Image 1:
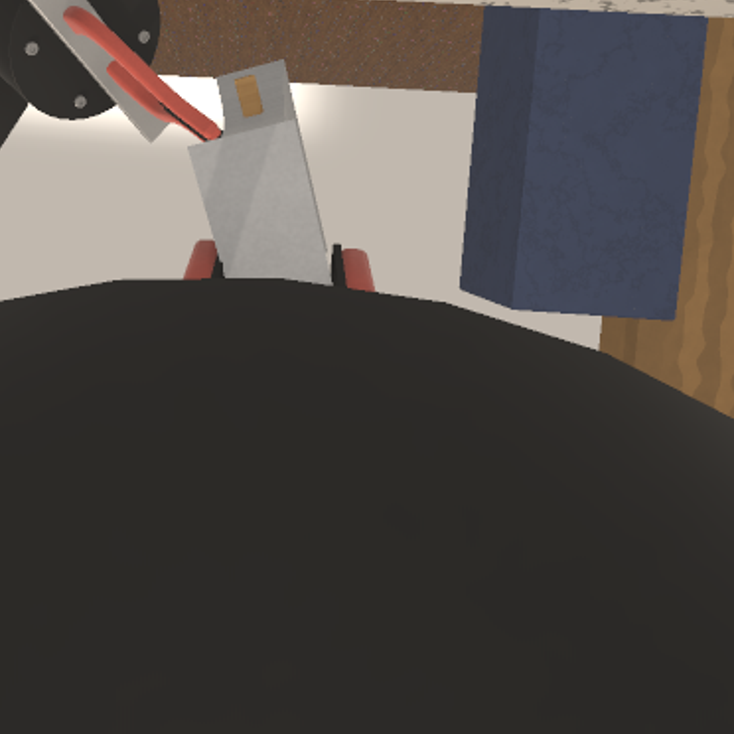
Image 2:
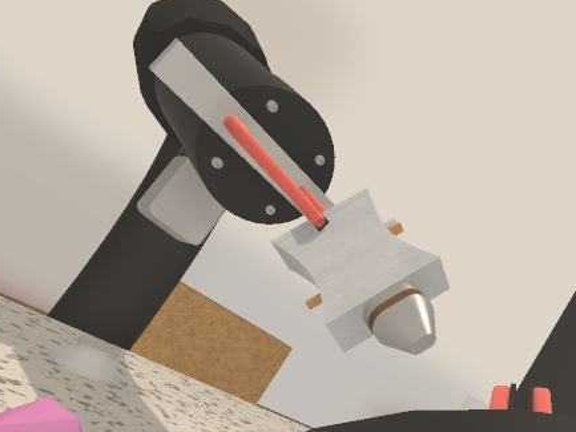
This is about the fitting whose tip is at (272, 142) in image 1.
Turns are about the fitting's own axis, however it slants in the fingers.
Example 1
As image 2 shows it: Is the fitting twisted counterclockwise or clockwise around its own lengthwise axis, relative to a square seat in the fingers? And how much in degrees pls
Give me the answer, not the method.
Clockwise, 16.5 deg
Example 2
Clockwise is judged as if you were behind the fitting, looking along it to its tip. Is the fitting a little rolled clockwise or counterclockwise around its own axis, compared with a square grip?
Counterclockwise
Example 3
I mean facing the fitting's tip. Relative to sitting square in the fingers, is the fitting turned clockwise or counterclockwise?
Clockwise
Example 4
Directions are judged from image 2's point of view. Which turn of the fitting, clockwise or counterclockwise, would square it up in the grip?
Counterclockwise
